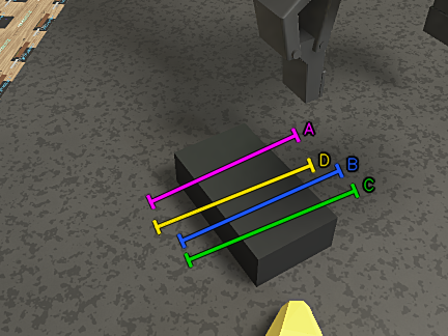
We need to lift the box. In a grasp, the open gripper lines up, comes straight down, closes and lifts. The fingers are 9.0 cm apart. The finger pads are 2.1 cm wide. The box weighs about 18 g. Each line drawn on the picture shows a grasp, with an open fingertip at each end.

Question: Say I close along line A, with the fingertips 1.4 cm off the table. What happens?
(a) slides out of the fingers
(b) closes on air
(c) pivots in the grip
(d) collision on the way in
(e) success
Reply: e
